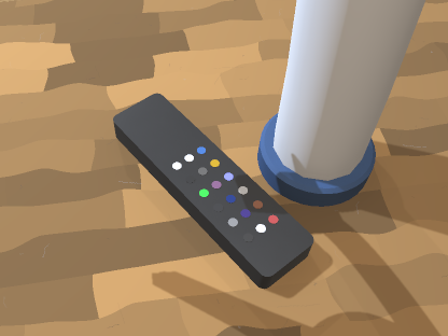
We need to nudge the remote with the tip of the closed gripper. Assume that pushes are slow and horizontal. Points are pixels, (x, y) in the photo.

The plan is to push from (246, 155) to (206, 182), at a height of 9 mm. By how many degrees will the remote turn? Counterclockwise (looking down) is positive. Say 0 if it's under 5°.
0
